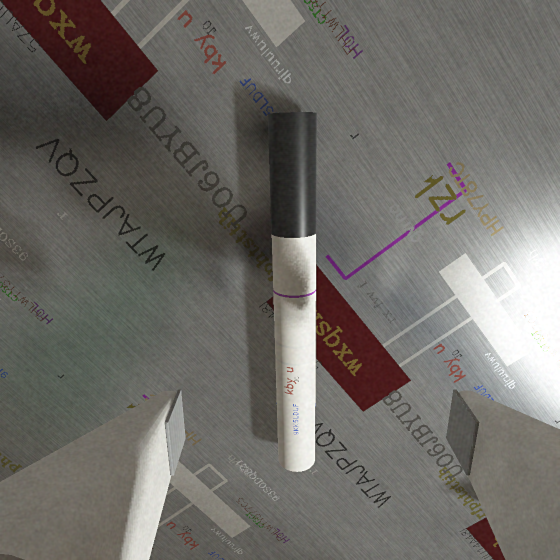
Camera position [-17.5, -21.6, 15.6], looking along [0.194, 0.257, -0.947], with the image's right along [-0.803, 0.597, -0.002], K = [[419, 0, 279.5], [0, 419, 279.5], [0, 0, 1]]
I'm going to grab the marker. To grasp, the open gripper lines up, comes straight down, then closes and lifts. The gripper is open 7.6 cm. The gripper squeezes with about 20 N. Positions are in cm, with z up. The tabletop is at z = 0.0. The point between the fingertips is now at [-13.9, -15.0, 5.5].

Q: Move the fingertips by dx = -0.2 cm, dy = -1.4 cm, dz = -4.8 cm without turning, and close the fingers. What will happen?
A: It's held firmly, and lifts cleanly.
